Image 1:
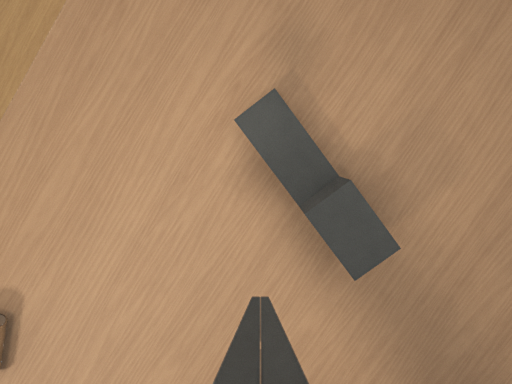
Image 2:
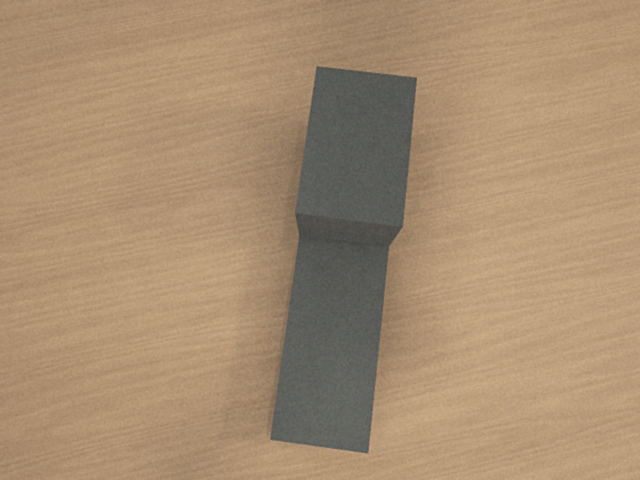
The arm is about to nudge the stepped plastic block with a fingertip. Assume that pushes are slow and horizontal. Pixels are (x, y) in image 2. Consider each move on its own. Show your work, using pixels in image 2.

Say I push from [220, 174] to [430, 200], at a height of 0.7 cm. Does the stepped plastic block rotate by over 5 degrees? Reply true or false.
Center of mass: [347, 216]
Looking along the push, its line passes 1.8 cm left of the center of mass.
Pushing on the left turns it clockwise.
Answer: true

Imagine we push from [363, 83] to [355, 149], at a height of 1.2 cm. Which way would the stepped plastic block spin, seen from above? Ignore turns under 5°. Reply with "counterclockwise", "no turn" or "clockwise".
Center of mass: [347, 216]
The line of the push goes through the center of mass.
That leaves almost no lever to turn it.
Answer: no turn
